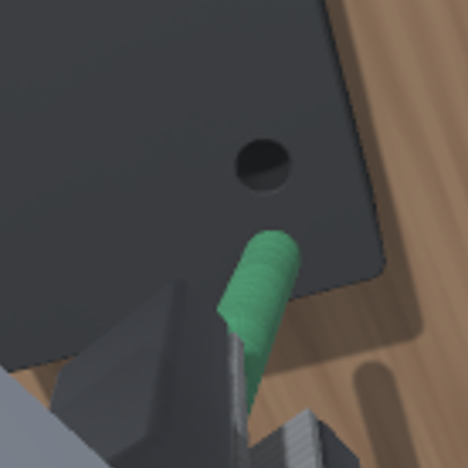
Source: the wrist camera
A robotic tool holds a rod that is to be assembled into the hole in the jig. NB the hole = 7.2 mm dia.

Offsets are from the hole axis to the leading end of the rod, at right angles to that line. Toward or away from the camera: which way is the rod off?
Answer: Away from the camera

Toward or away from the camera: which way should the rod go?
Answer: Toward the camera

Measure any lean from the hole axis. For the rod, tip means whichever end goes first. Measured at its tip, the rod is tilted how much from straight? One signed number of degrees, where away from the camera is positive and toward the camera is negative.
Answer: +8°

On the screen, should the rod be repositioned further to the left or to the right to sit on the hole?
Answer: It should be repositioned further to the left.

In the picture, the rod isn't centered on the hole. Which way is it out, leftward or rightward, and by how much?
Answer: Rightward, 1 mm

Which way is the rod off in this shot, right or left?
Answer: It's off to the right.

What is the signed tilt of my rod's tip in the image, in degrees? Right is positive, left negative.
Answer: 7°
